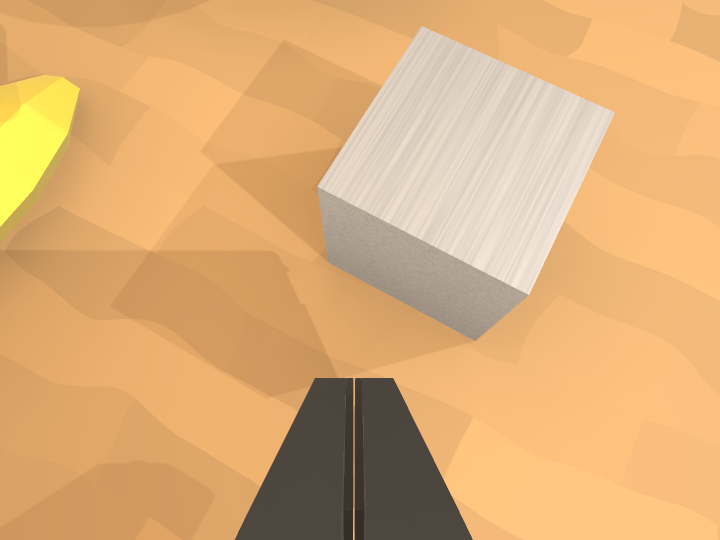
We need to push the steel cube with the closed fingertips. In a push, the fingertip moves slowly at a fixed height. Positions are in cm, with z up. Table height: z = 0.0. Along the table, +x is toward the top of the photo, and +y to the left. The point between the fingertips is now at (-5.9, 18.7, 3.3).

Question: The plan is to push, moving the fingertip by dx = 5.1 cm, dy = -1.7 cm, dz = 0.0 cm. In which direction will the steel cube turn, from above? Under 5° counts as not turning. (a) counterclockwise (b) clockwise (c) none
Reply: b
